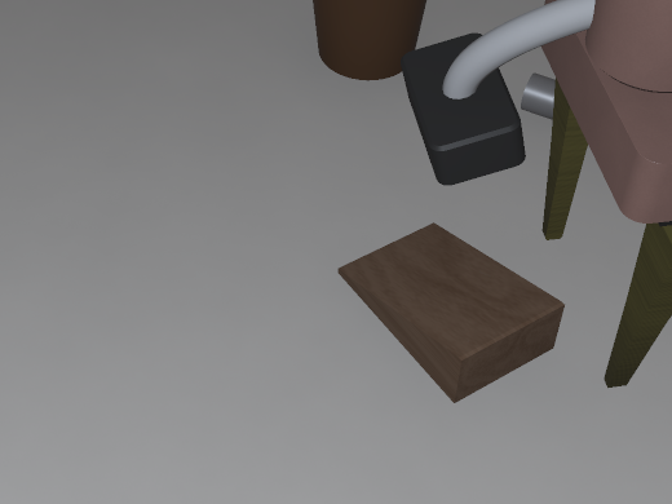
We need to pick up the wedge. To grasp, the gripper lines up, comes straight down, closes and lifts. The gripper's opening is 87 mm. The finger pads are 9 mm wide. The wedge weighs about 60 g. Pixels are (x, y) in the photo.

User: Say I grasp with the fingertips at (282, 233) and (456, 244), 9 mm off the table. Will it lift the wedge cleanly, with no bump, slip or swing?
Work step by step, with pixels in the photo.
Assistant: Way in: a finger hits the wedge at (464, 246).
Answer: No
